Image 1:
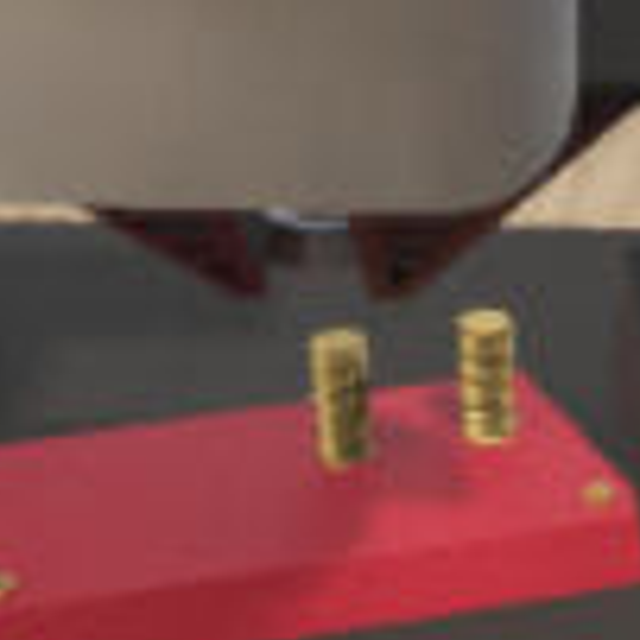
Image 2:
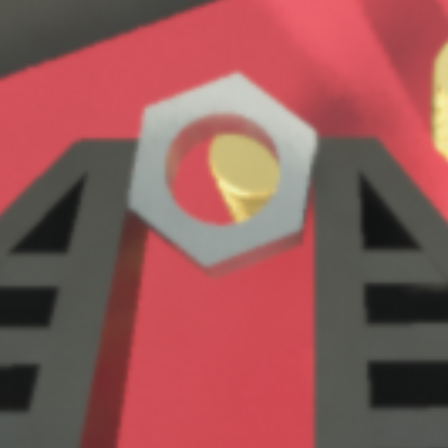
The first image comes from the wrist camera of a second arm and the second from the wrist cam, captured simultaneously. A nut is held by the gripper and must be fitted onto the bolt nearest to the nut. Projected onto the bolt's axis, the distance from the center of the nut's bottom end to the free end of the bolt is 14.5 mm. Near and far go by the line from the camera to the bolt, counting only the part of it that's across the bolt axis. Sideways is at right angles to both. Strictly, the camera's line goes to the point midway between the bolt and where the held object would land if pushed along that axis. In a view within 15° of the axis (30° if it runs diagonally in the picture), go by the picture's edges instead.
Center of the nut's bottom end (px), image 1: (322, 258)
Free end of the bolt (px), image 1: (338, 339)
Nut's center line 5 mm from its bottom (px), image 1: (321, 223)
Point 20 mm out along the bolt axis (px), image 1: (329, 204)
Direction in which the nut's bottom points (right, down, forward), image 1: [0.03, 0.94, 0.33]
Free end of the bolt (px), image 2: (253, 153)
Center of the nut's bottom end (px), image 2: (228, 187)
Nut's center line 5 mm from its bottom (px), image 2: (223, 173)
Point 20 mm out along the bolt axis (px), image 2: (228, 80)
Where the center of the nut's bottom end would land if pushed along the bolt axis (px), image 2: (246, 230)
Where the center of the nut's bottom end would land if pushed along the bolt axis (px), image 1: (329, 357)

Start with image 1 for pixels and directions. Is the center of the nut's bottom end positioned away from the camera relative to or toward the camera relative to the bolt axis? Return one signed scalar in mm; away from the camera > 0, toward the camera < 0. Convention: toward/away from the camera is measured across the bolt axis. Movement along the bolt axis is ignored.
-6.8

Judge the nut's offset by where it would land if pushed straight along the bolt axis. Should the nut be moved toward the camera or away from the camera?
away from the camera

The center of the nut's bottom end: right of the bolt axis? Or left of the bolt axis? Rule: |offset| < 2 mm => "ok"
ok

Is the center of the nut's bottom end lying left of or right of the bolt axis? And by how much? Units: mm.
Left, 1.5 mm

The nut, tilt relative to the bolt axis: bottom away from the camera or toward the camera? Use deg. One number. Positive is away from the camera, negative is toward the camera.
3

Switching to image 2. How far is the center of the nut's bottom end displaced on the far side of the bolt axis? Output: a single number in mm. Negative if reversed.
-6.4

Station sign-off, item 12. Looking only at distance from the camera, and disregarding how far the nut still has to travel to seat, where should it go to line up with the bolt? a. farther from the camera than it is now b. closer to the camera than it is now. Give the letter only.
a

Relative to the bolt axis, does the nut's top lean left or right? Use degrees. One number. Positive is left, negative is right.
-2
